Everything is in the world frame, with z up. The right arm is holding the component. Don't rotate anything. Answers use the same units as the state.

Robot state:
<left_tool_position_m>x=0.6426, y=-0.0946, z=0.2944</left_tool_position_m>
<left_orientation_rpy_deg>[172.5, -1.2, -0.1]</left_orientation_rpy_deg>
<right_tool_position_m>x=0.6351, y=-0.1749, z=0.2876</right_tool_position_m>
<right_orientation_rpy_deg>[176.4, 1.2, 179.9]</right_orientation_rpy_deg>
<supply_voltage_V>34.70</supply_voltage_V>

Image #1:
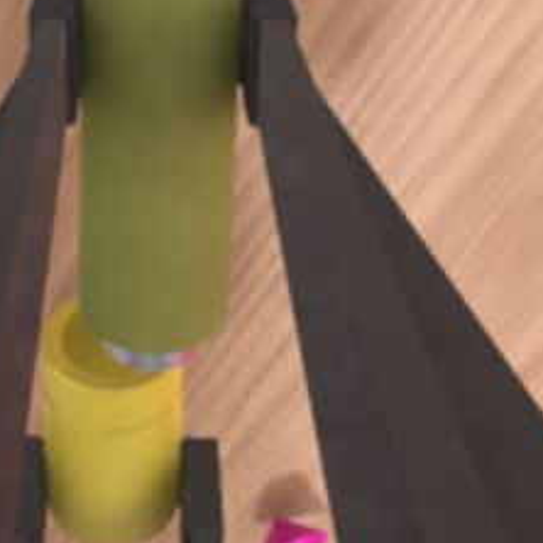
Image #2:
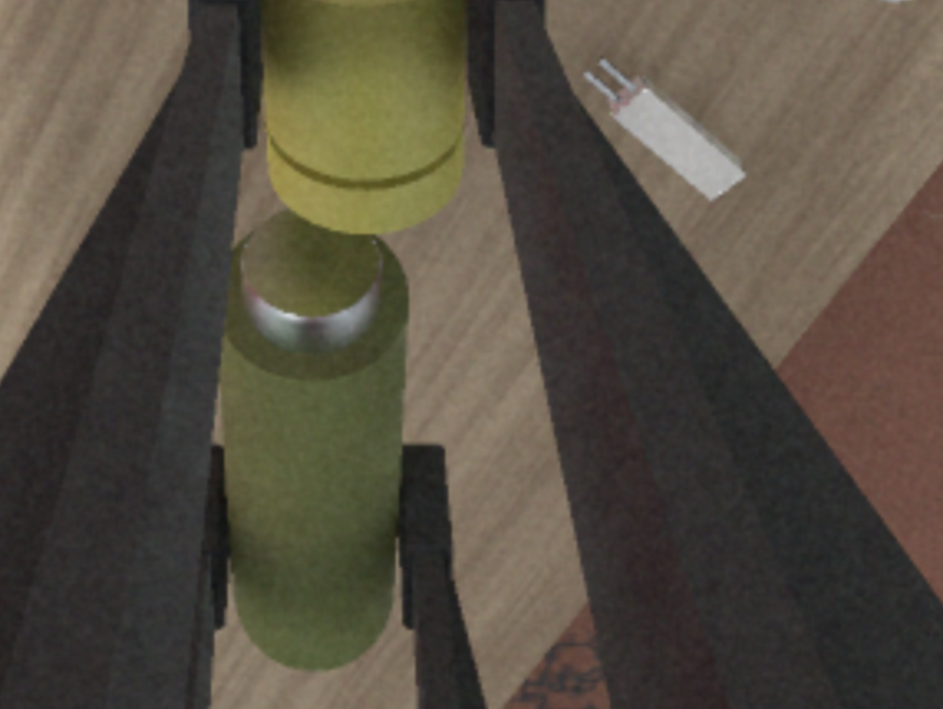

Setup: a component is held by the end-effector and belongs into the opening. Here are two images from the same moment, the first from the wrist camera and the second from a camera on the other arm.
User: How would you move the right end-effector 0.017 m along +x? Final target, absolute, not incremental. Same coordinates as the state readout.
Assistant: x=0.6521, y=-0.1749, z=0.2876
